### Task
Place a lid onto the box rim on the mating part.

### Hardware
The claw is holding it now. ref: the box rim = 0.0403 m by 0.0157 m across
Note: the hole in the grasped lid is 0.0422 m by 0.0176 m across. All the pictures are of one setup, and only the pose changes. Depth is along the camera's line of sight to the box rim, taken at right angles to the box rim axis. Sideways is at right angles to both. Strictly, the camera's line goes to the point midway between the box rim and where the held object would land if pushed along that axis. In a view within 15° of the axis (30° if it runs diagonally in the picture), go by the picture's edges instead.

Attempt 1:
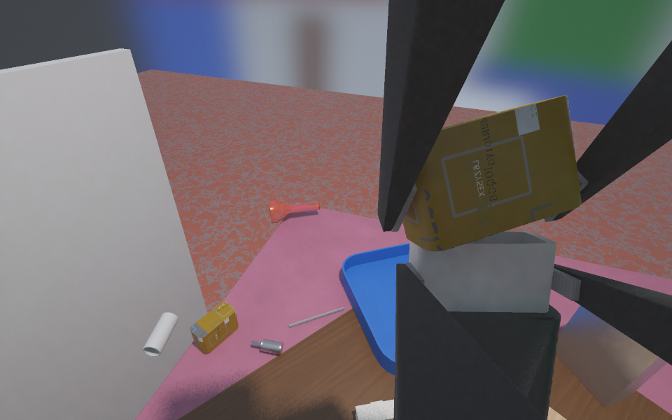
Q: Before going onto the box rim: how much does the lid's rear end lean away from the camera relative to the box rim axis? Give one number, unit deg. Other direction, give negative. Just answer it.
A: -7
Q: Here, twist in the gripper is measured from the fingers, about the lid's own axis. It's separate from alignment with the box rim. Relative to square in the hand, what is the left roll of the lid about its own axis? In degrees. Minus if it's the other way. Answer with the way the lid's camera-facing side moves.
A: 5
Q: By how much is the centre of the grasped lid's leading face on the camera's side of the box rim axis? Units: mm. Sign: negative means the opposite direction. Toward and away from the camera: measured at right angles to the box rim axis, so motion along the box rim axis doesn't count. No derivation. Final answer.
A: 5.5
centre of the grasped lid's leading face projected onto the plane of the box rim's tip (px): [486, 242]

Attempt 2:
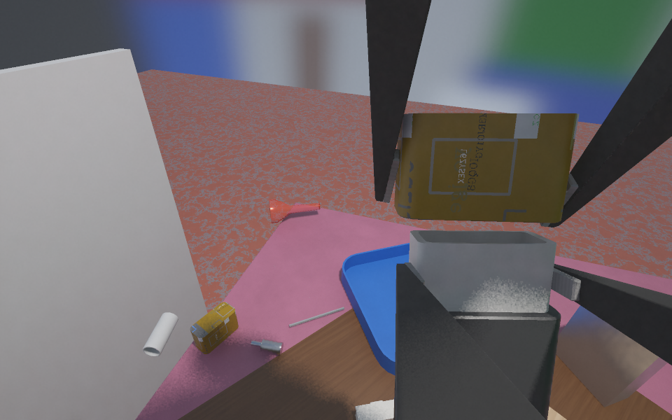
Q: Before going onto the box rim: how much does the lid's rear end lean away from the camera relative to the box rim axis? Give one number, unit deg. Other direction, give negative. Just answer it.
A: -2
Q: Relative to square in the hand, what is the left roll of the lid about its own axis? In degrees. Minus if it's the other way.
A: -1
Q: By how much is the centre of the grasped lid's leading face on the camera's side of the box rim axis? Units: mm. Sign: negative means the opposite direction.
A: -0.5
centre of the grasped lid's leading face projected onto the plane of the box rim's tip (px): [468, 235]

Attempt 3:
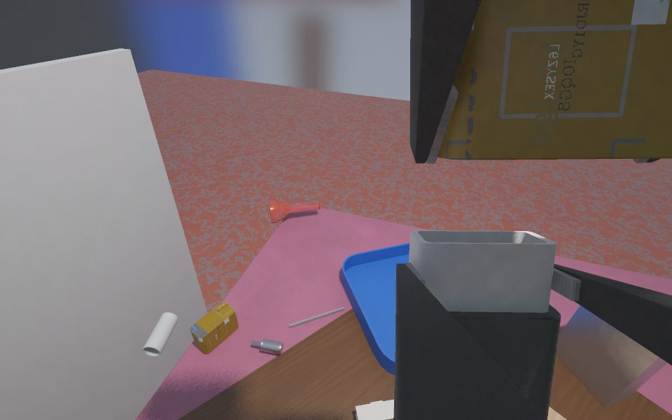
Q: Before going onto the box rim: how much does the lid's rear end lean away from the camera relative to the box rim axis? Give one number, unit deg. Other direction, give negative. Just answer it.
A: -1
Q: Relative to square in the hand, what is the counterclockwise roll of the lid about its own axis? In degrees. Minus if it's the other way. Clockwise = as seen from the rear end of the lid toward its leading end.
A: -4
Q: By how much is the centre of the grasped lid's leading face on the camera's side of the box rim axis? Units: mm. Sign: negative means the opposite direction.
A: 22.6
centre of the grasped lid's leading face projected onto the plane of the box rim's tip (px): [532, 266]

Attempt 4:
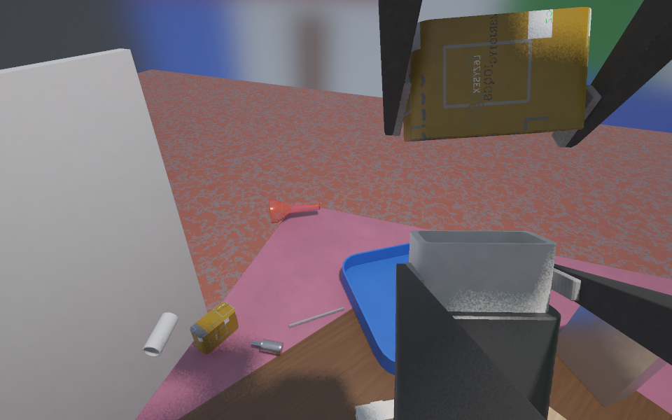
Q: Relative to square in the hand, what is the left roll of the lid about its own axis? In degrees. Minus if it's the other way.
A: 0
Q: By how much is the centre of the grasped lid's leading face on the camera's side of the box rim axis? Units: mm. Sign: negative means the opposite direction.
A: -0.2
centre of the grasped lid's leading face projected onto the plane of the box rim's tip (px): [477, 236]

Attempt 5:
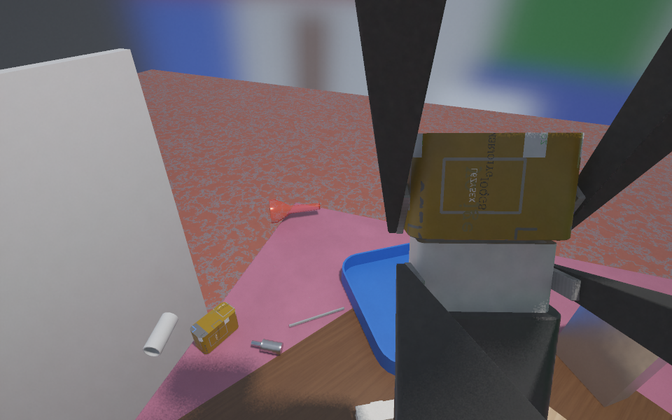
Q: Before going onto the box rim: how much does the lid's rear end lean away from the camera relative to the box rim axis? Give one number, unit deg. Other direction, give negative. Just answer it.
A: 0
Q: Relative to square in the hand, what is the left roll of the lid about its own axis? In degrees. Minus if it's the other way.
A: 0
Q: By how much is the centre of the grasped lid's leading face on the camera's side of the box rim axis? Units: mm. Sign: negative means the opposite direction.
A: 0.0
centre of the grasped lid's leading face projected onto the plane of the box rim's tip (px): [478, 236]

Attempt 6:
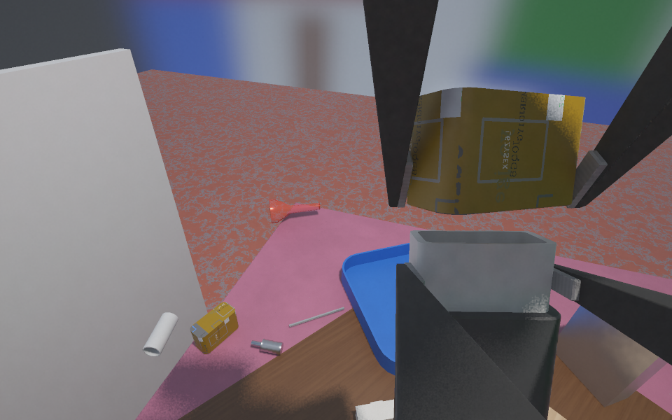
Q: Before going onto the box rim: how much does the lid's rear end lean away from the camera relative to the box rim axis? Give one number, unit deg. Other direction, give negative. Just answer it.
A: 0
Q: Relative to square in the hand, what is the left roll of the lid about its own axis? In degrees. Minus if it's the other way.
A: -23
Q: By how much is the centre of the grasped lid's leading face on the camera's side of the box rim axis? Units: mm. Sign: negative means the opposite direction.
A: 4.5
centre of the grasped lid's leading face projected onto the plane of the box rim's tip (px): [485, 241]

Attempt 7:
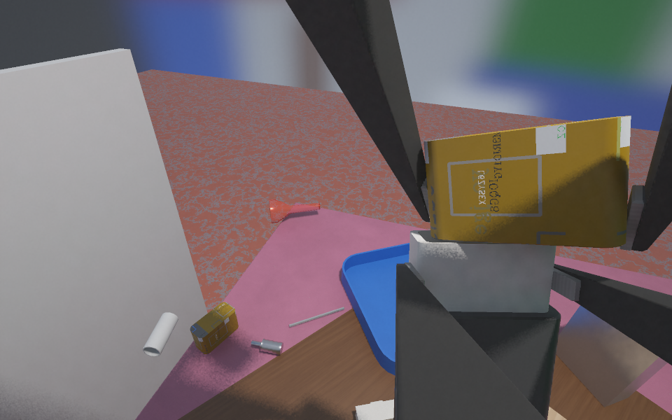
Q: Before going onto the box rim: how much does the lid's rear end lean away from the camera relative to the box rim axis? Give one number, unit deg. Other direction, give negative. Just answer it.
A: -4
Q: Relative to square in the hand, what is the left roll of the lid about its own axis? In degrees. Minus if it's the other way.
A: -5
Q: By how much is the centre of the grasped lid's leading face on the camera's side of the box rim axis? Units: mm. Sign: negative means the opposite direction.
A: 2.2
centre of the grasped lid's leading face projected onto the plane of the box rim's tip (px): [515, 242]

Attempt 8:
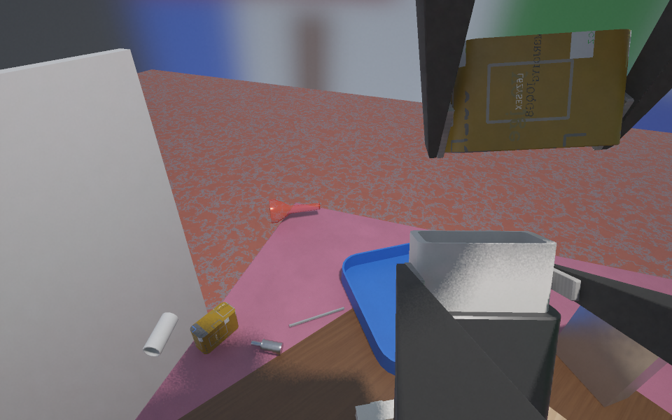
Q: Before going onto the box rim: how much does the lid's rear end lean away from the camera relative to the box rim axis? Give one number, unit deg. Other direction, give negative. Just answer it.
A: -1
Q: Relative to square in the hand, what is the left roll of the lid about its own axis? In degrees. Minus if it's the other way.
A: 0
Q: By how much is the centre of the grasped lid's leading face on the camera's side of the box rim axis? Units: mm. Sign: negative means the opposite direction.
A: -8.4
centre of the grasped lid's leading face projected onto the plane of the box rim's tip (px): [513, 234]
